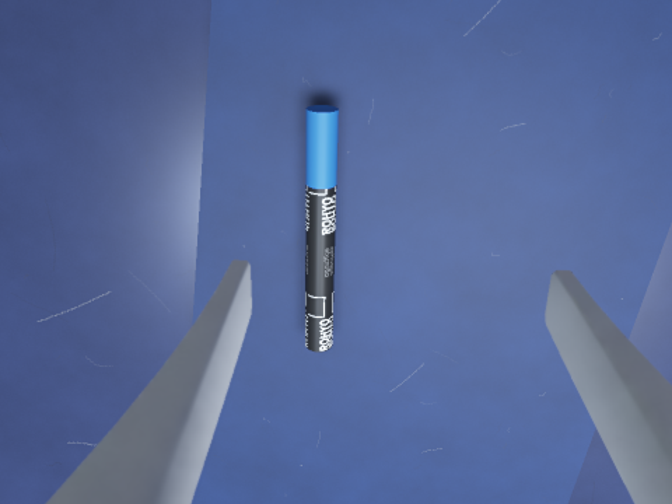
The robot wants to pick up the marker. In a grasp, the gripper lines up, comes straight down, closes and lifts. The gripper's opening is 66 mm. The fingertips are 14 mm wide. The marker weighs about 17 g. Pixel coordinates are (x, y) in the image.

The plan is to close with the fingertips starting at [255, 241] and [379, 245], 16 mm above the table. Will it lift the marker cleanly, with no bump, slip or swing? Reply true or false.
false
